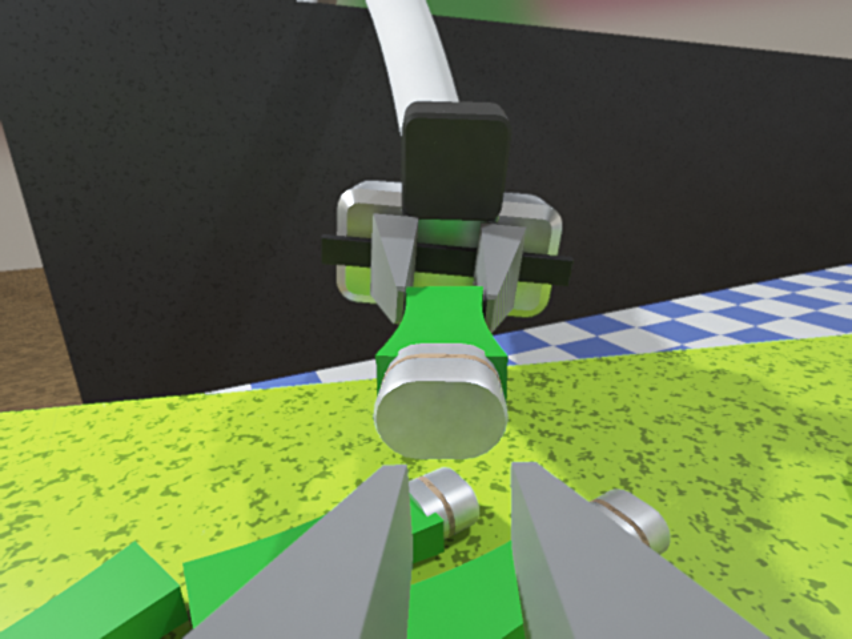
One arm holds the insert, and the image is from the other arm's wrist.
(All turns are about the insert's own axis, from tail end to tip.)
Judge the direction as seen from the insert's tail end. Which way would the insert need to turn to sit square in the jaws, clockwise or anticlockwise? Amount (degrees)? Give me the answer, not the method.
anticlockwise, 6°
